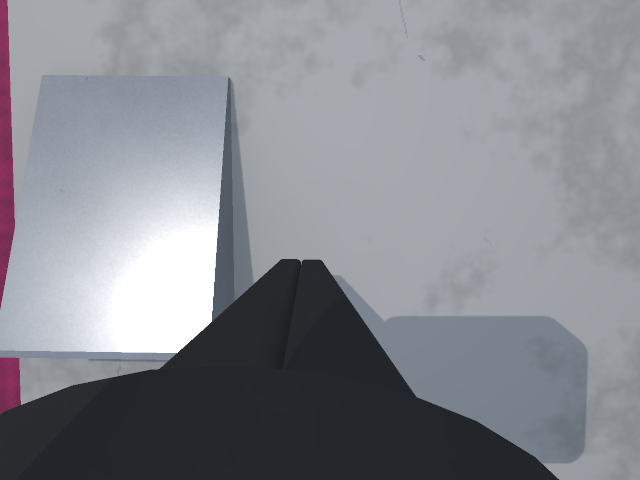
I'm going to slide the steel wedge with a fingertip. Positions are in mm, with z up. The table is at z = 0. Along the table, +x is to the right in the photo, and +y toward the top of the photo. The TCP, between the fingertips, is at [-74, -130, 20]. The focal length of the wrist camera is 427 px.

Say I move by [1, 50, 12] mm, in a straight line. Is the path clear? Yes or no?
Yes

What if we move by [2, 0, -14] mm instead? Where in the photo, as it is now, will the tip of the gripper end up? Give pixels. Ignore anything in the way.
[311, 260]

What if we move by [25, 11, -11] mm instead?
[383, 229]
